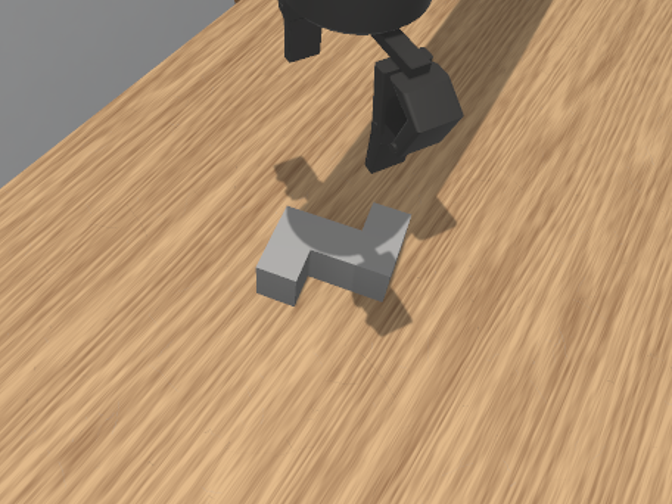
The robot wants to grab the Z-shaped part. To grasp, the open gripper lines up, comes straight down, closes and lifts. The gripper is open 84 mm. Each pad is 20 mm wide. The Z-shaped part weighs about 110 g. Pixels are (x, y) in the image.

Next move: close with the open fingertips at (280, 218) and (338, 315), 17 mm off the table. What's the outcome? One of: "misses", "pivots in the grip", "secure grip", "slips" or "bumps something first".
secure grip
